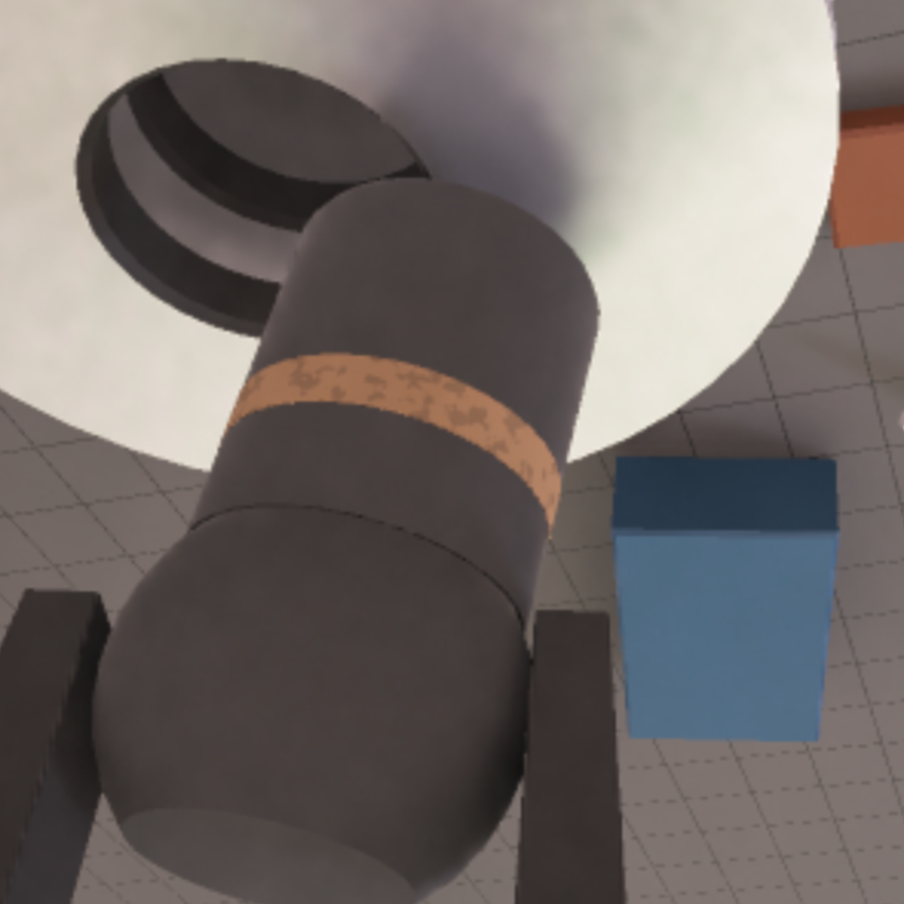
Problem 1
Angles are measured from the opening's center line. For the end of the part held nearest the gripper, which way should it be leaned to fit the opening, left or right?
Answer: right
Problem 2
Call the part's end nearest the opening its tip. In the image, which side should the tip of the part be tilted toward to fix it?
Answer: Left
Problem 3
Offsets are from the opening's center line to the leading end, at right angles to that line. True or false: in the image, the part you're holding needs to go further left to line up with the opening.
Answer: True
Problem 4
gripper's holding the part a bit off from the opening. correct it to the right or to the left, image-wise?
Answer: to the left
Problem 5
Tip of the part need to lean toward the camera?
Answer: No
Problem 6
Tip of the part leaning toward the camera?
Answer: Yes
